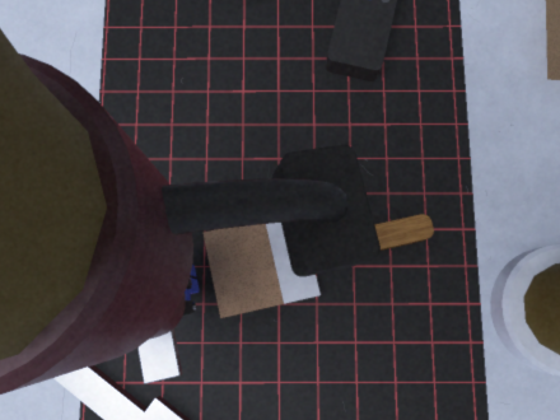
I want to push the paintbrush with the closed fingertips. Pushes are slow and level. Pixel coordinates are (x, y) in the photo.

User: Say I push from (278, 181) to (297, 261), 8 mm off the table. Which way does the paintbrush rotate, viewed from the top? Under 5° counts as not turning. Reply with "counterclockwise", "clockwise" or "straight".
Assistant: straight

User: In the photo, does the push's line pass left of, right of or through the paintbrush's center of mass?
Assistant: Through it

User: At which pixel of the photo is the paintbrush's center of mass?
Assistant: (297, 256)

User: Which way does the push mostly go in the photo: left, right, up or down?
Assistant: down
